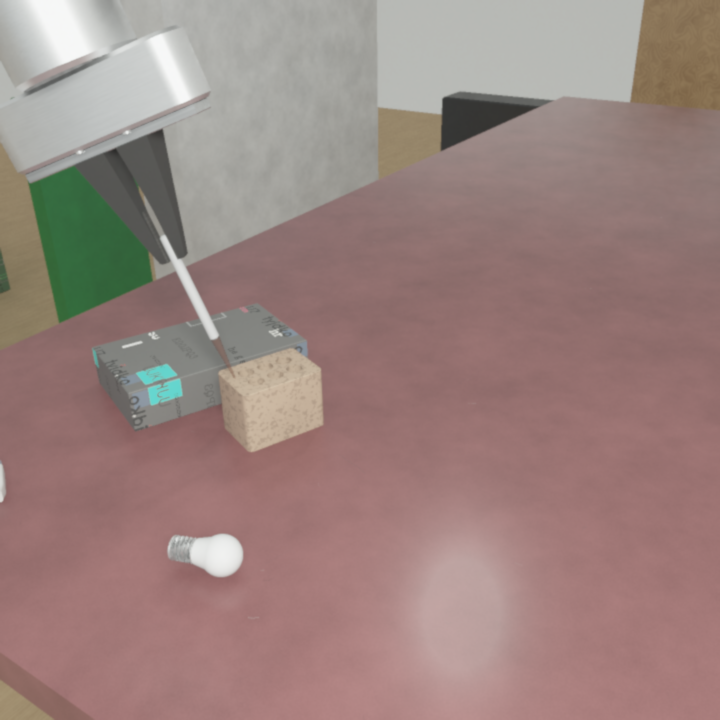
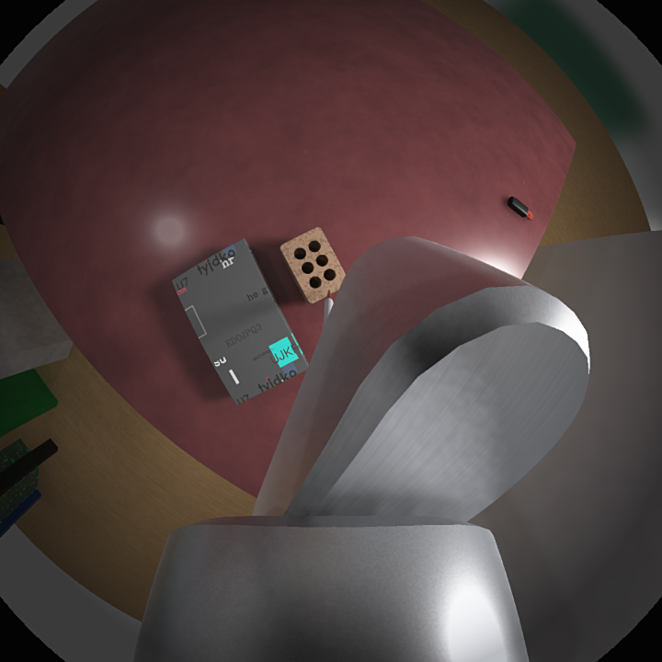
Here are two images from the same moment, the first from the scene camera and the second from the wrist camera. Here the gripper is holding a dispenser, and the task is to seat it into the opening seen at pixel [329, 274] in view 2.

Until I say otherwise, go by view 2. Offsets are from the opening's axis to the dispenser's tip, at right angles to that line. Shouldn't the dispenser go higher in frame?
Yes
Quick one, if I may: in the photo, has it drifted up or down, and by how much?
Down, 13.8 mm
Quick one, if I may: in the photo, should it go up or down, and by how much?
Up, 13.8 mm
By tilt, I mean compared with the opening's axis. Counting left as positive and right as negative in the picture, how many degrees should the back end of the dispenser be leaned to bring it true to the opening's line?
-7.7°
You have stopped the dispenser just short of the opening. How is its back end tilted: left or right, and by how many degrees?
Left, 7.7°
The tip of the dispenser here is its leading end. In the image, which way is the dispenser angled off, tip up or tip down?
Tip up
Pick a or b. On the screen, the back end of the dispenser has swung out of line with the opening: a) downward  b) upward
a
